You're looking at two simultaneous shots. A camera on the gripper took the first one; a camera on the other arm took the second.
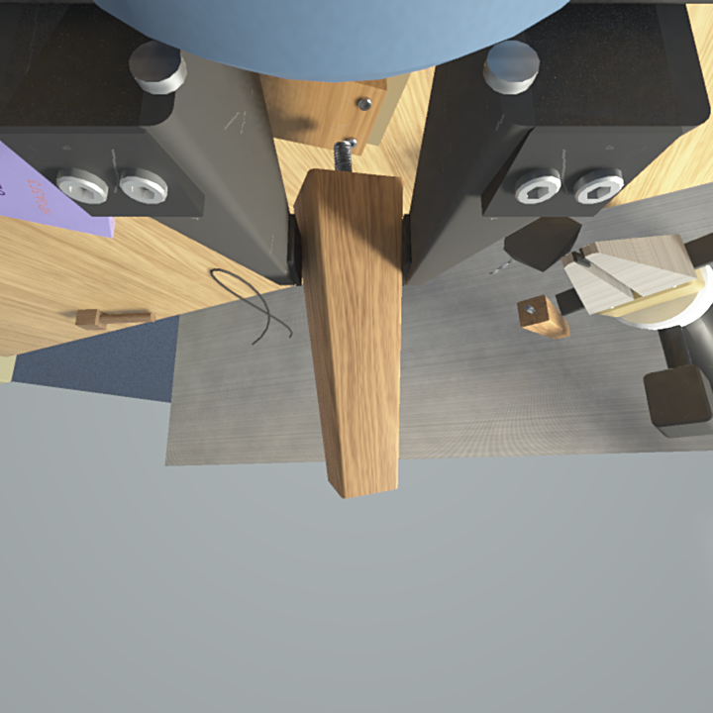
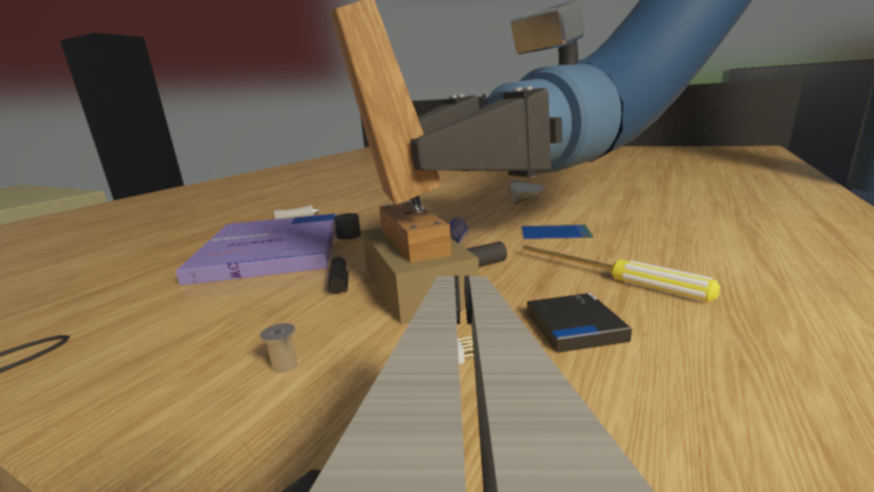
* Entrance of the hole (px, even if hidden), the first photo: (243, 95)
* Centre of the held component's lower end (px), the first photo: (341, 145)
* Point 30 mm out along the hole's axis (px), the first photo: (238, 177)
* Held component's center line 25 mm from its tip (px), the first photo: (346, 221)
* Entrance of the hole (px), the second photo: (408, 212)
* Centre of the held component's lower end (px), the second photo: (419, 210)
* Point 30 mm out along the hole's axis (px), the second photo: (404, 168)
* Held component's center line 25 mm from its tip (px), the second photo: (406, 173)
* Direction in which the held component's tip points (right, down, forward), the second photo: [0.26, 0.82, 0.51]
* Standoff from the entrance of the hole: 8.7 mm
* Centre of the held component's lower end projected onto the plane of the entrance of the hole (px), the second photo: (420, 224)
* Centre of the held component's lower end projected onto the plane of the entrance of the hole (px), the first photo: (341, 124)
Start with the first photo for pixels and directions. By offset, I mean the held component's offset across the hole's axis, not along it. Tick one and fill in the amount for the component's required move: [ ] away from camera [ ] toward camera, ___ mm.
Toward camera, 6.0 mm
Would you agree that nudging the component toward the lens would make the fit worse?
No
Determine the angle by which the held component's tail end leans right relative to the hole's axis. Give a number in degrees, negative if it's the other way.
+4
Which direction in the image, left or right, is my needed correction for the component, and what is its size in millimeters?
Left, 30.9 mm
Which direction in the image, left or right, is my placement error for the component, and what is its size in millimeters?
Right, 30.9 mm
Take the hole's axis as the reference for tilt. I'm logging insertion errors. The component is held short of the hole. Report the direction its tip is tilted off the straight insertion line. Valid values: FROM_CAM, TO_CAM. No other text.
TO_CAM
